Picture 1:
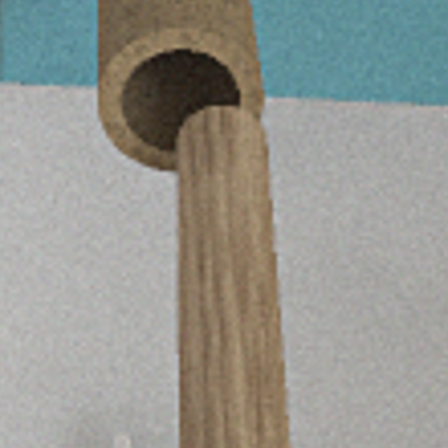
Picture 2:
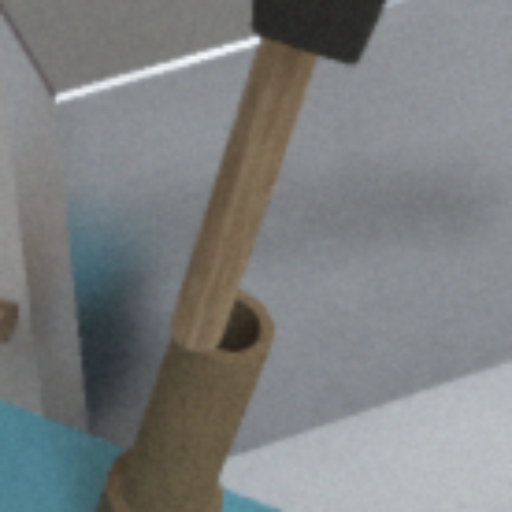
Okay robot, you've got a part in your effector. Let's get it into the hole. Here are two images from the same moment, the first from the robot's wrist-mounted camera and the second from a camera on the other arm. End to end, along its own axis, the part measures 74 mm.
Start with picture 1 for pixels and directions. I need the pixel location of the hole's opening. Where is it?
[180, 101]
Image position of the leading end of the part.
[222, 144]
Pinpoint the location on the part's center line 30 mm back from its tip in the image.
[232, 405]
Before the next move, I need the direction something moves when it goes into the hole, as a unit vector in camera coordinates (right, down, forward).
[0.01, -0.46, 0.89]
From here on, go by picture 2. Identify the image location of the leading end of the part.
[195, 331]
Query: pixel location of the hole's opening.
[227, 323]
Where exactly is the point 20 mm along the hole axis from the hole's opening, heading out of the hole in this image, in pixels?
[264, 222]
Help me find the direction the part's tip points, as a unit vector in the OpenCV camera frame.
[-0.32, 0.54, 0.78]
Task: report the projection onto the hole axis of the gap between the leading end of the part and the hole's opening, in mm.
0.3 mm
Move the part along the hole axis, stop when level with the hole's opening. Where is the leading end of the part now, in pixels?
[195, 332]
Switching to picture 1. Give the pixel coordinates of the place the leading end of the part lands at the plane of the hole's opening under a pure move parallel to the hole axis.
[222, 142]
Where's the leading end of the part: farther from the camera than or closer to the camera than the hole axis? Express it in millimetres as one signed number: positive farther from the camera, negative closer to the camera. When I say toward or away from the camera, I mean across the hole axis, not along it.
3.8
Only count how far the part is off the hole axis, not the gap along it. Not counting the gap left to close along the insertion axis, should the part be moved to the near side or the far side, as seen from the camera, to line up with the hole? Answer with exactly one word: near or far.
near
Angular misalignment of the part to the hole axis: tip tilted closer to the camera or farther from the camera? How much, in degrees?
Closer, 1°
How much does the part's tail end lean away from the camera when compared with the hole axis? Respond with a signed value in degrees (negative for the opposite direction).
1
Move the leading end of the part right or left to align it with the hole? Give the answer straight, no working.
Left
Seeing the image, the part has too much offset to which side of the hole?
The right
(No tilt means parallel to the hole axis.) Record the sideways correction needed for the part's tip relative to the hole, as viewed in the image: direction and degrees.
Left, 2°
